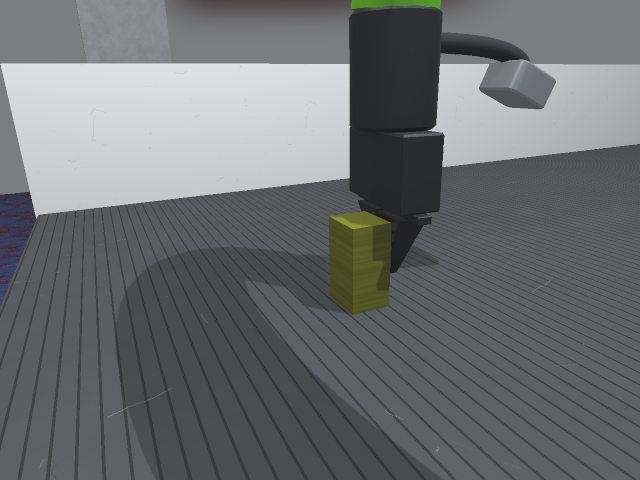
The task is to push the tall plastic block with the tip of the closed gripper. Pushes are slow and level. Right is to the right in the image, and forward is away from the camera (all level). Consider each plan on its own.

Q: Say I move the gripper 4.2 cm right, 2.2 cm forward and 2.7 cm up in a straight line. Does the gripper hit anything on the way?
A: No

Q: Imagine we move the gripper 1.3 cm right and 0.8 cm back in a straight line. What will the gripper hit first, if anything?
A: Nothing

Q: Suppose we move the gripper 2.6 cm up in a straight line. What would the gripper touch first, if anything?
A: Nothing
